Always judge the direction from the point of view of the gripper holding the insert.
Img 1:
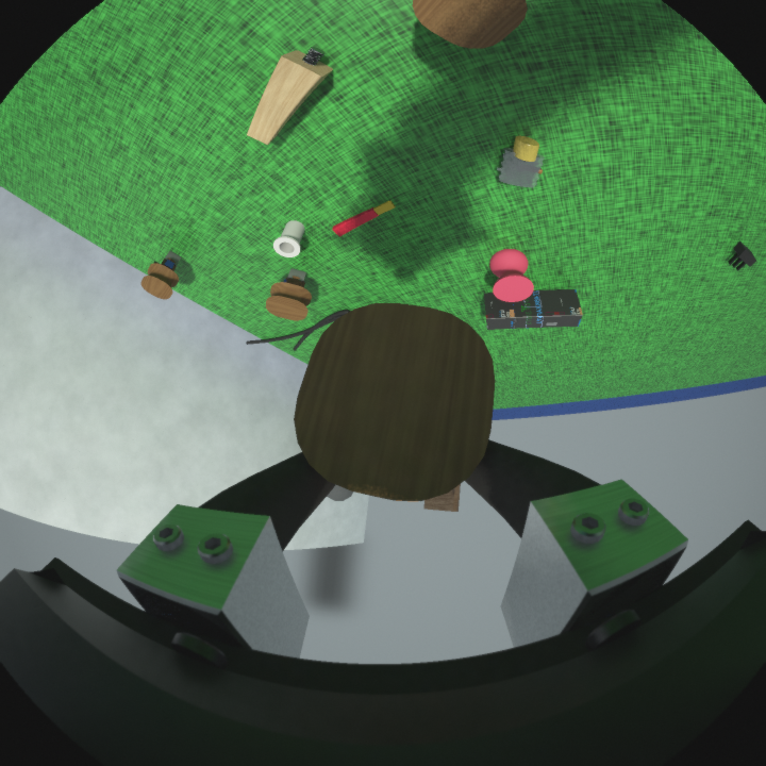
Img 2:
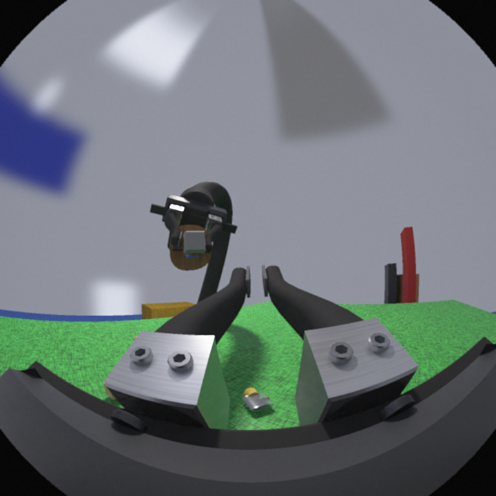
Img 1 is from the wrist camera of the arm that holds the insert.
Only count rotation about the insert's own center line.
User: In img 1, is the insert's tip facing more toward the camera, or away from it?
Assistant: Away
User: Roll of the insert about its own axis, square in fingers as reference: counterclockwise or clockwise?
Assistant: Clockwise
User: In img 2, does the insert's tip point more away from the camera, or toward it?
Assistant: Toward
